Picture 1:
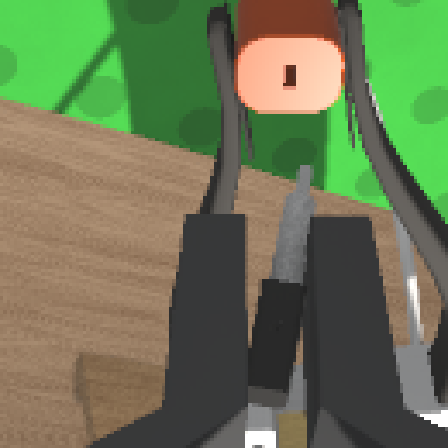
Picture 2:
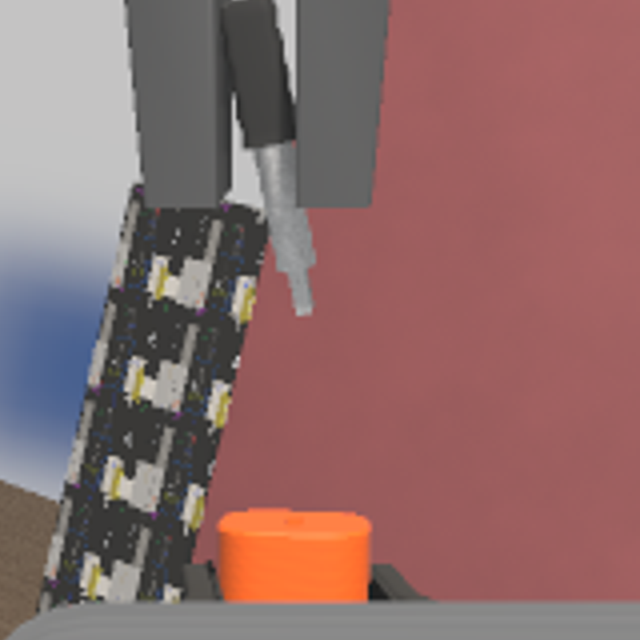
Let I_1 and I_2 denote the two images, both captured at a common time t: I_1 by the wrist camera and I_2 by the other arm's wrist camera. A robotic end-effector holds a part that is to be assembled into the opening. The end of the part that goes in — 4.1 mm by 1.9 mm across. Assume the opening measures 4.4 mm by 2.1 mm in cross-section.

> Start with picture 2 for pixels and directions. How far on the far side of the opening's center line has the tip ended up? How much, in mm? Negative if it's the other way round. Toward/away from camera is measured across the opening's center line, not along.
+0.3
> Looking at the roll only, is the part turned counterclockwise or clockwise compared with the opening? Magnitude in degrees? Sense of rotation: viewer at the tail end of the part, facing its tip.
Can't tell exactly from this view: somewhere between 28.0 deg clockwise and 12.0 deg counterclockwise. A closer look or another angle would help.
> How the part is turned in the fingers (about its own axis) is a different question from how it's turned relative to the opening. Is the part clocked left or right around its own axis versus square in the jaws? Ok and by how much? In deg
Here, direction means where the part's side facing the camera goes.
Hard to tell from this view: somewhere between 33.0 deg left and 7.0 deg right. I'd look again from closer, or from another side.
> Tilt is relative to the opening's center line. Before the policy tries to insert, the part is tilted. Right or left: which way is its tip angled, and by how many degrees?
Right, 11.5 degrees
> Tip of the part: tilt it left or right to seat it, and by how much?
Left by 11.5°
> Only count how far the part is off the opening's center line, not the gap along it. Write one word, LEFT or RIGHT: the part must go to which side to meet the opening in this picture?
LEFT
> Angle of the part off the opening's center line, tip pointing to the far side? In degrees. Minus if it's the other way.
+13.8
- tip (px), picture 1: (305, 173)
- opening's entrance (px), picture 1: (290, 76)
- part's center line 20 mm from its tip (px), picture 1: (283, 292)
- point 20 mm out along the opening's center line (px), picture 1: (296, 153)
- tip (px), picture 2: (305, 310)
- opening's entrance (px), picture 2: (293, 521)
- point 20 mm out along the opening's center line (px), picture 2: (296, 353)
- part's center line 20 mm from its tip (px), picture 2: (272, 141)
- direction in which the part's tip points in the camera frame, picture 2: [0.23, 0.92, 0.32]
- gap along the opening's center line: 25.0 mm
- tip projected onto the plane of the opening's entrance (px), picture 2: (302, 521)
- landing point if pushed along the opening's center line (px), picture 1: (296, 75)
